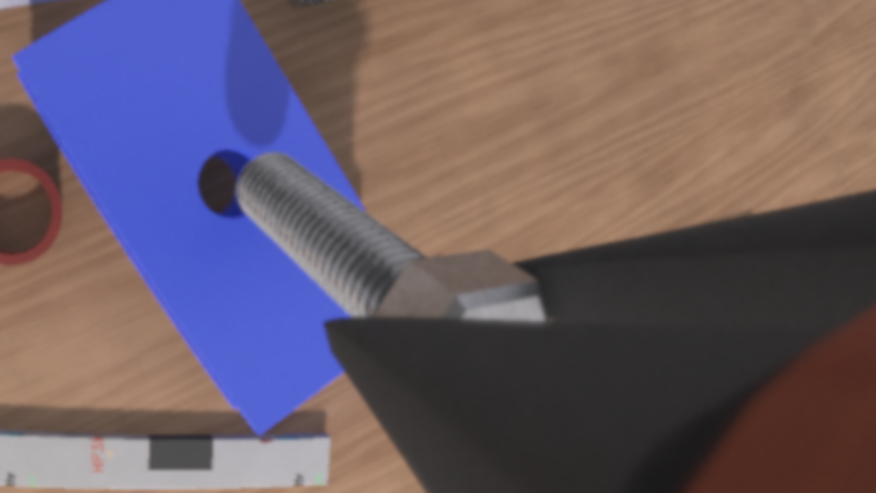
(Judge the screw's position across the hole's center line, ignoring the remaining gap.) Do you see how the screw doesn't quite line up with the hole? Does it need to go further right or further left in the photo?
It needs to go further left.

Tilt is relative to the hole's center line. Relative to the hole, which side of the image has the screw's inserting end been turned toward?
Left

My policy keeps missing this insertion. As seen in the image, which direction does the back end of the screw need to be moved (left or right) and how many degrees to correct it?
Left, 8.4 degrees

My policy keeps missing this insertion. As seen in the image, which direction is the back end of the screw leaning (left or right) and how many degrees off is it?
Right, 8.4 degrees

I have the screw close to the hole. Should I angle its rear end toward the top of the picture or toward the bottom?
Top
